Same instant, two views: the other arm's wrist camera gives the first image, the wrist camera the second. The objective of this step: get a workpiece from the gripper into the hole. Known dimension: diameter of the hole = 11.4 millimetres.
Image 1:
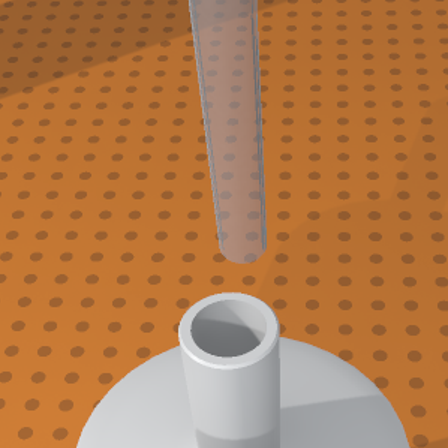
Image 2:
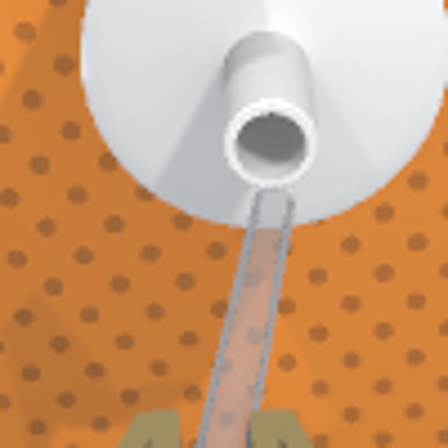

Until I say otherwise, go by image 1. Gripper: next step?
Tilt the workpiece's rear end 8.0° away from the viewer, pivoting on its tip. Move the workpiece 2.9 mm to the left and 2.2 mm toward the viewer. Then guide it straight in.
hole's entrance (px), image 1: (228,327)
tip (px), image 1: (243,244)
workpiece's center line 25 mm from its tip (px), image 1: (229,77)
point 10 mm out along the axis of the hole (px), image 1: (224,276)
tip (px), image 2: (274,204)
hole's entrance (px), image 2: (271,146)
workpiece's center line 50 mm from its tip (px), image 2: (246,338)
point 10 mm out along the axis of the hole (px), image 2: (273,173)
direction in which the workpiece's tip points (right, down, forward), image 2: [0.08, -0.47, 0.88]
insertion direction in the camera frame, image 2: [-0.02, -0.55, 0.83]
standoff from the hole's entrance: 13.3 mm
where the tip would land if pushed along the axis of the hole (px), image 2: (271,168)
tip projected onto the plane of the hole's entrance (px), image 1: (247,315)

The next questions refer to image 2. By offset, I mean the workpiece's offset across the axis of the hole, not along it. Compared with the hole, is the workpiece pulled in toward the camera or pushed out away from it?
Pushed out

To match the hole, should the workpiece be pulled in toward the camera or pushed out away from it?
Pulled in

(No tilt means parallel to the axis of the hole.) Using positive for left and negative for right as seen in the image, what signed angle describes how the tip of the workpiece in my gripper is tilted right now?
-5.3°

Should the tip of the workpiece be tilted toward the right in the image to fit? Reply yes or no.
no
